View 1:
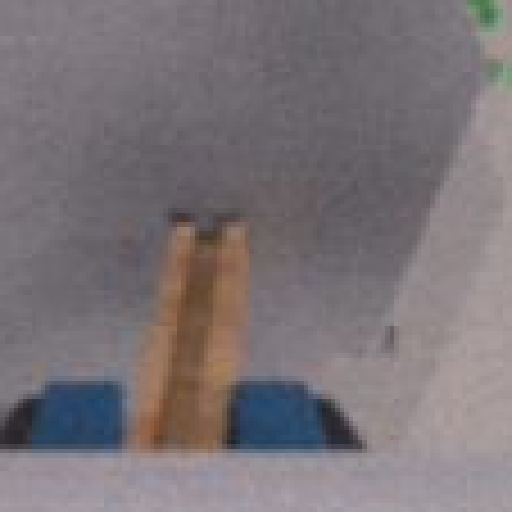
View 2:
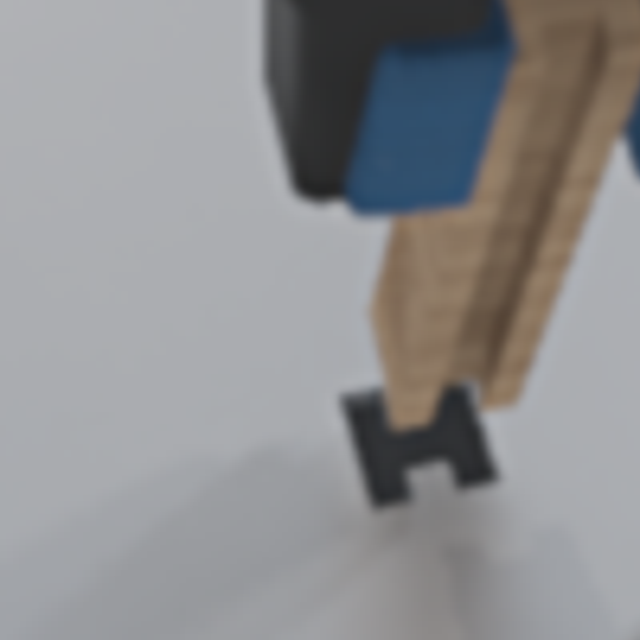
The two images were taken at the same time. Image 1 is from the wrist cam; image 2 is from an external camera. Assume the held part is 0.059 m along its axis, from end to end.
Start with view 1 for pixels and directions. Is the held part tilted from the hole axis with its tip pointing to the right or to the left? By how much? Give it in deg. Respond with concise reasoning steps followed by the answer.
Tip at (210, 256)
30 mm back along its center line: (194, 360)
If it were straight, that would be at (186, 312)
The difference has a component of 7.4 px to the right
At about 10.21 px/mm, that's 7.4 / 10.21 = 0.7 mm
Its back end leans asin(0.7 / 30) = 1° that way, so its tip points to the left
Answer: Left, 1°
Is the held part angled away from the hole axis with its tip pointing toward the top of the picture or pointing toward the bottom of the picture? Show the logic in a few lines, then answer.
Tip at (210, 256)
30 mm back along its center line: (194, 360)
If it were straight, that would be at (186, 312)
The difference has a component of 49.0 px toward the bottom of the picture
At about 9.94 px/mm, that's 49.0 / 9.94 = 4.9 mm
Its back end leans asin(4.9 / 30) = 9° that way, so its tip points toward the top of the picture
Answer: Up
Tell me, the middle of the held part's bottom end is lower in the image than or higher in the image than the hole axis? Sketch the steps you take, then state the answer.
Tip at (210, 256), hole at (205, 248)
Gap along the axis ≈ 9.3 mm
Pushed straight in, it lands at (216, 242)
Its miss has a component of 5.9 px toward the top of the picture
Scale that way ≈ 7.9 px/mm
Offset = 5.9 / 7.9 = 0.7 mm
Answer: Higher
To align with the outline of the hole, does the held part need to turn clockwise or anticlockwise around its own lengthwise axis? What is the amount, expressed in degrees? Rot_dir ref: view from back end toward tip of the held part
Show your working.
Across its tip, its midline runs from (175, 255) to (245, 256)
Matched to the hole, that would run from (175, 257) to (245, 255)
So it's rolled about 2° clockwise
Answer: Anticlockwise, 2°
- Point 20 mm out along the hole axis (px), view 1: (191, 280)
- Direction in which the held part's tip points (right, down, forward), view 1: [0.08, -0.49, 0.87]
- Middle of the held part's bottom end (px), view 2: (442, 358)
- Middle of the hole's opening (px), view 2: (419, 438)
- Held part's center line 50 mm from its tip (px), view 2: (539, 55)
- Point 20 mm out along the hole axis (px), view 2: (432, 291)
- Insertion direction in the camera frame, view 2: [-0.06, 0.51, 0.86]
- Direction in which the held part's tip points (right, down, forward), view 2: [-0.12, 0.37, 0.92]
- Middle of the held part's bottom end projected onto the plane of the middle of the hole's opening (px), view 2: (436, 425)
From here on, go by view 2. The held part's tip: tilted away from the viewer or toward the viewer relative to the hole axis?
Away
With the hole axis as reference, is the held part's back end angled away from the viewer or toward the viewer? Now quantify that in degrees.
Toward, 9°
